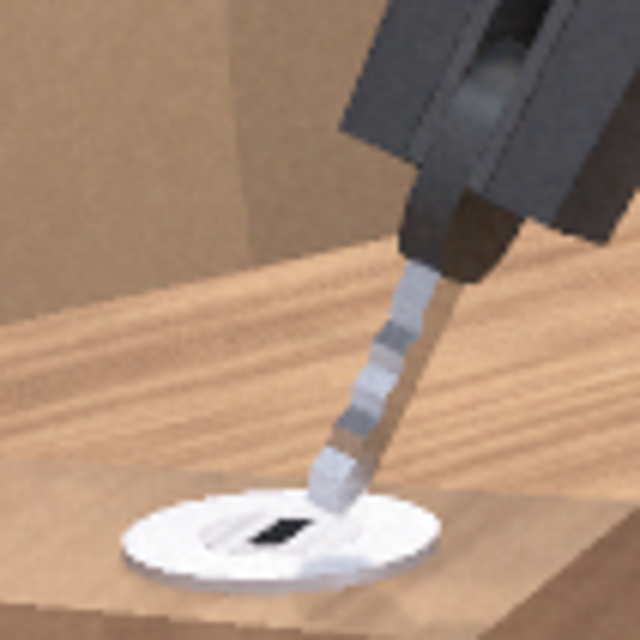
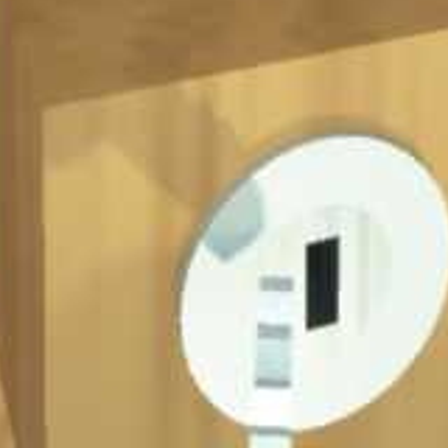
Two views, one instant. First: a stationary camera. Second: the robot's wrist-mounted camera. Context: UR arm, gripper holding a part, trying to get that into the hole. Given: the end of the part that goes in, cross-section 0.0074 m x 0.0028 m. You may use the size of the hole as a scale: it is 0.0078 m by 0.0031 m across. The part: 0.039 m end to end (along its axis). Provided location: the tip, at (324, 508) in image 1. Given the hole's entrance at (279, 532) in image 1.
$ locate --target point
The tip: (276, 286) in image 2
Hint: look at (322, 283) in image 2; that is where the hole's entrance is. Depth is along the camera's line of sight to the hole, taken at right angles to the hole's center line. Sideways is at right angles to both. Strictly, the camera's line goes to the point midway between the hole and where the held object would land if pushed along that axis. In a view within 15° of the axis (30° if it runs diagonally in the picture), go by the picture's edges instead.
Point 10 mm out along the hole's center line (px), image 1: (273, 411)
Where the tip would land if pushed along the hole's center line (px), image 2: (262, 261)

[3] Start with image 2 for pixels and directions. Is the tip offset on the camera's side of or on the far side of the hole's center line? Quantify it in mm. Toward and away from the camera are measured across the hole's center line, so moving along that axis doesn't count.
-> Camera's side, 5.4 mm

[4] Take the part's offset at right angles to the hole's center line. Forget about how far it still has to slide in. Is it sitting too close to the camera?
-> Yes

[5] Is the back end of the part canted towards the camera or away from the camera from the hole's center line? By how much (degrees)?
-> Away, 6°

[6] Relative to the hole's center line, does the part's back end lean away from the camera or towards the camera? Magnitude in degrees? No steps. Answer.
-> Away, 6°
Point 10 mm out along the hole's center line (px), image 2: (372, 364)
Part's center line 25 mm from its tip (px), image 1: (463, 217)
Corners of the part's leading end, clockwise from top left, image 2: (259, 275), (294, 277), (293, 296), (259, 294)

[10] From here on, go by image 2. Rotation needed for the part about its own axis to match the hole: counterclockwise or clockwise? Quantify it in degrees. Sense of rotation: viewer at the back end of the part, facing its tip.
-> Clockwise, 1°
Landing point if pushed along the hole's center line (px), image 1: (326, 548)
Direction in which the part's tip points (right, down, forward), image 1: [-0.41, 0.90, 0.17]
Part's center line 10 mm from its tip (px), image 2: (271, 412)

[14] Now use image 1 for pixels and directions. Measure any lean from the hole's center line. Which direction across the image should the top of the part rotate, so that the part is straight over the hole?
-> Left

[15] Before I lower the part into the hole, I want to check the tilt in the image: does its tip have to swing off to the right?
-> Yes
